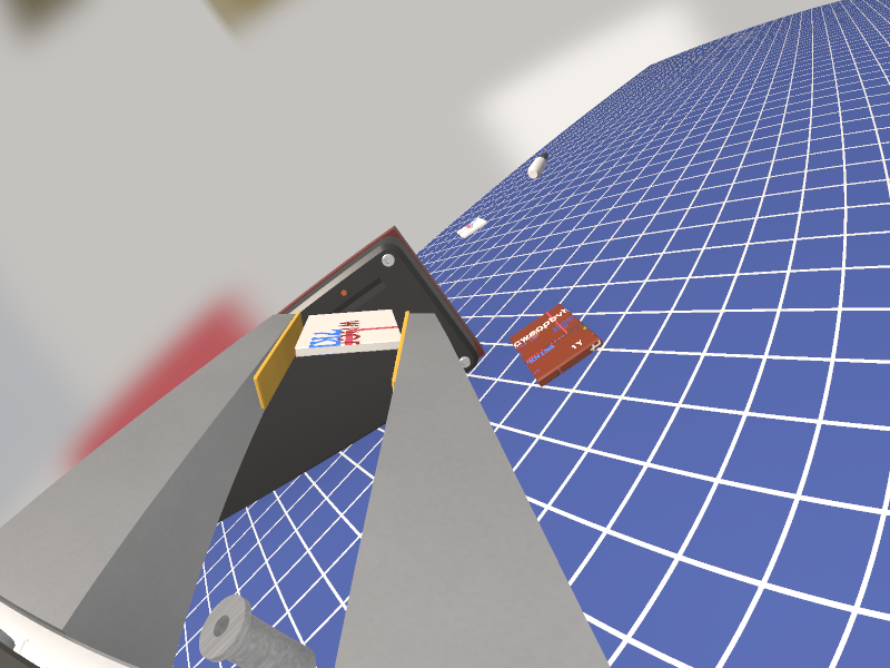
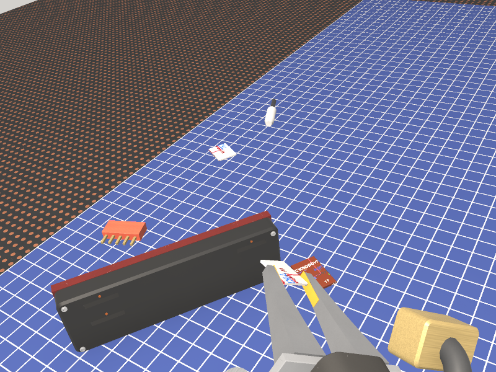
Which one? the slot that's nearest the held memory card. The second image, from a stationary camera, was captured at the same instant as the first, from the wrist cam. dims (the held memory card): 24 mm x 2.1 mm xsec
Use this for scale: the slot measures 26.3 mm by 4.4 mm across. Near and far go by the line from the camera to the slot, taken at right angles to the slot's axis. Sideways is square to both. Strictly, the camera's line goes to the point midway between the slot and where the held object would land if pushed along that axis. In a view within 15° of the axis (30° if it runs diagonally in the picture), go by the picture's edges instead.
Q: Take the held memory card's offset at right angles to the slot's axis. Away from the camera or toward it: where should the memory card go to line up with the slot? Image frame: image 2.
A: Away from it

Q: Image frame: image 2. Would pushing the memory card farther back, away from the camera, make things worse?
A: No

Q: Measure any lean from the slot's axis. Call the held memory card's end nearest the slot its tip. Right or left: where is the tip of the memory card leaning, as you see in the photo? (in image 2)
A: left

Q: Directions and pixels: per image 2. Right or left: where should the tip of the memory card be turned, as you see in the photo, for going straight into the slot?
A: right

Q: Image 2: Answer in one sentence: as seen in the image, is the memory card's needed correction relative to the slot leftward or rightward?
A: Its needed correction is leftward.

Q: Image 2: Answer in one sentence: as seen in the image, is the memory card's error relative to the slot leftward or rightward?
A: Its error is rightward.

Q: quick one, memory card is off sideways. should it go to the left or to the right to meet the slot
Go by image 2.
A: to the left

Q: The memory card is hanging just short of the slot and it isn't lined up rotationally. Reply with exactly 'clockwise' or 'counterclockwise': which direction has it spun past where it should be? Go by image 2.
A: clockwise

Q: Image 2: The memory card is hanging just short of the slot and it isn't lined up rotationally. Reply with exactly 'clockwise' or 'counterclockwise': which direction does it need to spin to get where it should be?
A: counterclockwise

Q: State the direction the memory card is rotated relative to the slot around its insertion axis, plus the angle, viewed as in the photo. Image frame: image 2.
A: clockwise, 33.8°
